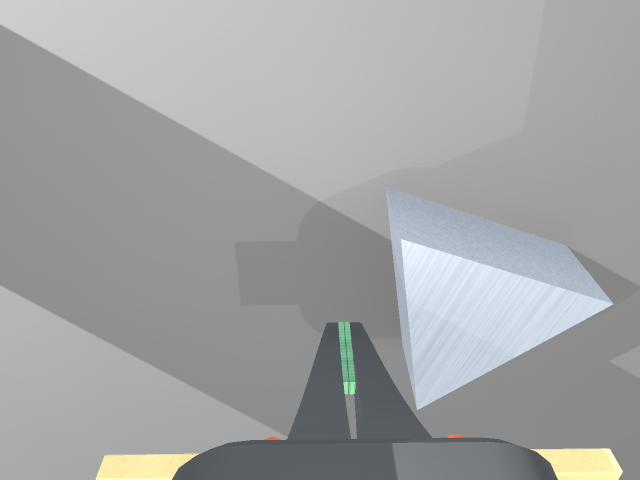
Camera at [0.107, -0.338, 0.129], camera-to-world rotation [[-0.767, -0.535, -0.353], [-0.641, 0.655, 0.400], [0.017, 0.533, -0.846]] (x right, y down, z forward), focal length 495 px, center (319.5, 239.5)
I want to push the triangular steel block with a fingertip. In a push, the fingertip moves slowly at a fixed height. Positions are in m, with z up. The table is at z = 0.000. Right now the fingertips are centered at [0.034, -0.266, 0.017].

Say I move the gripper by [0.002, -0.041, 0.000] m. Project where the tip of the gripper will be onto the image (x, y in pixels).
[438, 233]

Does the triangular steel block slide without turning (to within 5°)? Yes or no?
No
